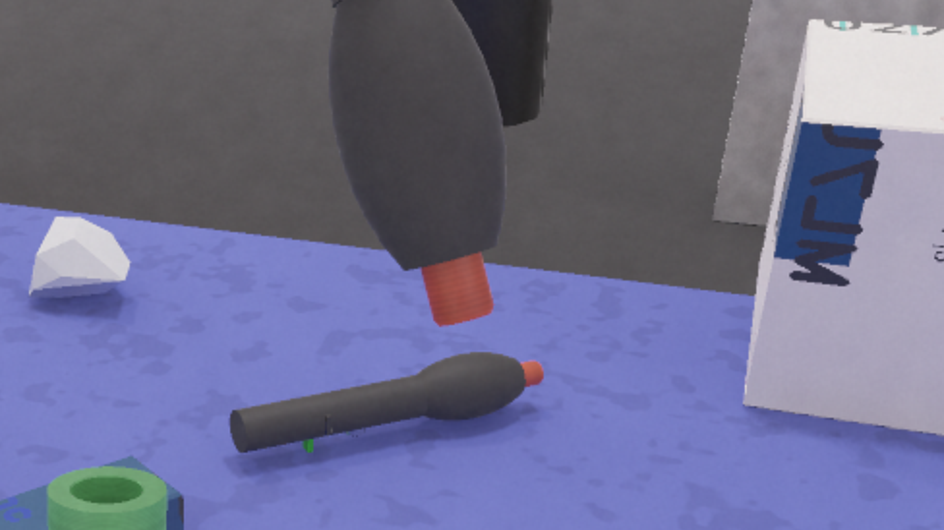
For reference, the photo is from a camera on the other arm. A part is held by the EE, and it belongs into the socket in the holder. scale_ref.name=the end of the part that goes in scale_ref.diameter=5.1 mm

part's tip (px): (465, 319)
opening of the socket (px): (107, 488)
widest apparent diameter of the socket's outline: 72 px
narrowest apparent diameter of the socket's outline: 28 px
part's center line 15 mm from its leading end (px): (421, 143)
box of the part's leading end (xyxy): [438, 311, 492, 326]
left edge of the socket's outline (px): (71, 487)
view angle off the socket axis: 67°
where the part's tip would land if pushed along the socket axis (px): (454, 446)
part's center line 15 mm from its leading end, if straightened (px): (480, 137)
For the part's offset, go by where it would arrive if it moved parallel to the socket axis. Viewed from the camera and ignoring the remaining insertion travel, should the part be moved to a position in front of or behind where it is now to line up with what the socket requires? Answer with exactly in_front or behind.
in_front
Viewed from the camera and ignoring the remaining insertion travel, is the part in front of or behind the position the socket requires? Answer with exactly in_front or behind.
behind
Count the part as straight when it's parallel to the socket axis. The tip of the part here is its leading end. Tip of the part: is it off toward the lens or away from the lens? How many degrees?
Toward the lens, 12°
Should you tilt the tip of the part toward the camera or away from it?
away
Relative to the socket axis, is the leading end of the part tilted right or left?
right
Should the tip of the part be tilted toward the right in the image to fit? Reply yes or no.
no
